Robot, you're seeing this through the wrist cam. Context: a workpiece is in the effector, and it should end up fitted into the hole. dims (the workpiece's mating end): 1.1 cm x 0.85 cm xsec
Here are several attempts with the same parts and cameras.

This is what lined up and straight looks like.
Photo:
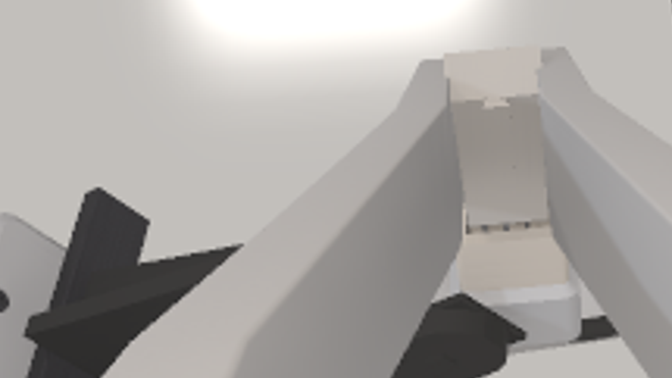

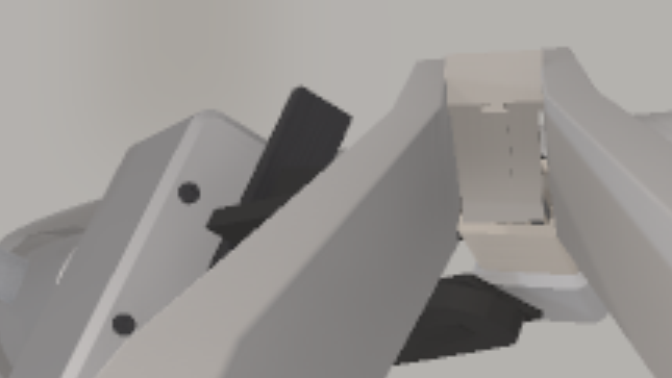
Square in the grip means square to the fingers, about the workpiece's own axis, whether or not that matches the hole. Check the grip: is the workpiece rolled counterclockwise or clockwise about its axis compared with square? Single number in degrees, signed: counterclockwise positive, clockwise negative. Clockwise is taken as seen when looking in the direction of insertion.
-3

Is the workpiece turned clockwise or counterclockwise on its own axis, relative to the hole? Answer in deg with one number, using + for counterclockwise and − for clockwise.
15

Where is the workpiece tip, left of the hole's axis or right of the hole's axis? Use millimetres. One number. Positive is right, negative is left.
-1.9

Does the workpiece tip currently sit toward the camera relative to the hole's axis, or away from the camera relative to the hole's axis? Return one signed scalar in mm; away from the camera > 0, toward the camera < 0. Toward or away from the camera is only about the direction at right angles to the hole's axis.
-2.4
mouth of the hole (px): (517, 196)
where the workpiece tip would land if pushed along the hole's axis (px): (511, 214)
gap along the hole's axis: 3.9 mm

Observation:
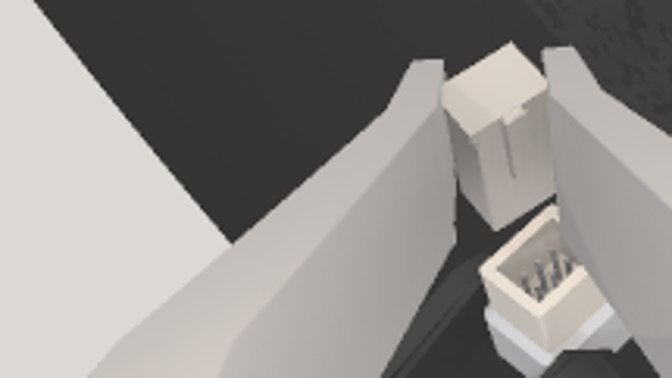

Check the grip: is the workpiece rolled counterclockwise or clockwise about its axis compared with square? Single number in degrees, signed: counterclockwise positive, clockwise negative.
31

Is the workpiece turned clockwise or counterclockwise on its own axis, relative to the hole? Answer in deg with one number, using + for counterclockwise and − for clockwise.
-10

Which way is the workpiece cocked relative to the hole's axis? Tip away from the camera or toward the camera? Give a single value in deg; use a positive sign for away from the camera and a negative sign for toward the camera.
4

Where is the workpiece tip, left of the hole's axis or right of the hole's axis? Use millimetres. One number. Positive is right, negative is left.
-2.2

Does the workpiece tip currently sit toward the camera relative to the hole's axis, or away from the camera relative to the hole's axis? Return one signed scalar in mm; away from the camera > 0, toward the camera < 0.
4.7
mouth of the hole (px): (545, 259)
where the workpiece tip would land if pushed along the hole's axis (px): (524, 238)
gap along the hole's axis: 12.3 mm

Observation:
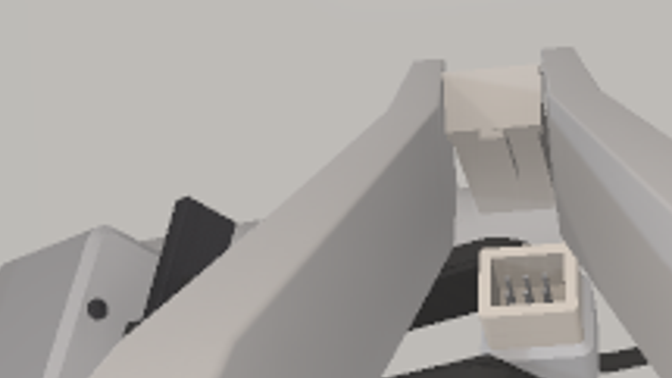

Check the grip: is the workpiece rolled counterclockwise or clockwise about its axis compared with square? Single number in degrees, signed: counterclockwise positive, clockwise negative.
-3

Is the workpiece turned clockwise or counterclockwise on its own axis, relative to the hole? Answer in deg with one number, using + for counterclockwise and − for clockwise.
0

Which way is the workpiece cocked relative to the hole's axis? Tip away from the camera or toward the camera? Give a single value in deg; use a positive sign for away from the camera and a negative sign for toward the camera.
9

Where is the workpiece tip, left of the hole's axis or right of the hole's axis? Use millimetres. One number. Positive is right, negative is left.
1.9

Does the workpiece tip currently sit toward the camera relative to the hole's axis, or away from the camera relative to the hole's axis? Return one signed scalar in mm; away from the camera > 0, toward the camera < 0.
-2.0
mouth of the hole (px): (527, 279)
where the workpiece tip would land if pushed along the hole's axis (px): (541, 286)
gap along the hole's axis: 29.0 mm
